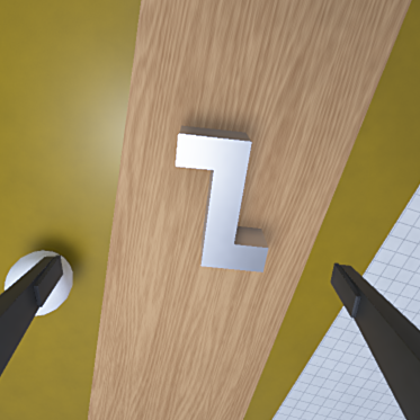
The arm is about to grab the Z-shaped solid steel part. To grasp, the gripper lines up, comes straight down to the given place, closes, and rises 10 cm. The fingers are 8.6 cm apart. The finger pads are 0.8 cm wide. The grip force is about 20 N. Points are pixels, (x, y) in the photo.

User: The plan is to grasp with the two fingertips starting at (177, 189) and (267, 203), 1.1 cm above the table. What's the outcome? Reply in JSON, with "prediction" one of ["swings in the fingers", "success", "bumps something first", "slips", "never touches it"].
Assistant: {"prediction": "success"}
